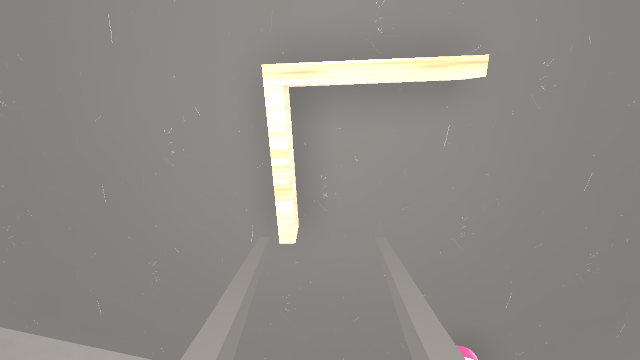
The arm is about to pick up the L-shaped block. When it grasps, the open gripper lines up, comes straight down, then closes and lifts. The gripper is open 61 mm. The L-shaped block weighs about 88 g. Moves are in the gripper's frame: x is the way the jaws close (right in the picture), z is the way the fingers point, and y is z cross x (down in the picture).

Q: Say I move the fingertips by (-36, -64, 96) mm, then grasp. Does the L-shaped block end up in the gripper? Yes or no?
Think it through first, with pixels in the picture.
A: Open fingertips: (244, 116) and (314, 115)
Their height above the table: 7 mm
Way in: clear.
The fingers overlap it by 27 mm from their tips.
Width at the pads: 14 mm
Once gripped, the pads press on it head-on.
Weight: about 88 g
Center of mass: (328, 117), 41 mm horizontally from the middle of where it's gripped
The pads can hold that.
Answer: Yes

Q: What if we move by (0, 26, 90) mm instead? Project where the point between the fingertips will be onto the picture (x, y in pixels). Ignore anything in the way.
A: (321, 213)

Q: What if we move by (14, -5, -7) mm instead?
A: (347, 238)

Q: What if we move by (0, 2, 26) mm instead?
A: (321, 221)

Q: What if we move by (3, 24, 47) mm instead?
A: (325, 234)

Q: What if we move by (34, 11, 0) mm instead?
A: (378, 255)

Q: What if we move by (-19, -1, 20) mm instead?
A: (292, 221)

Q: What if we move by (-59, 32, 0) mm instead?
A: (227, 284)

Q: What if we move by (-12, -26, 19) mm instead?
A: (301, 186)
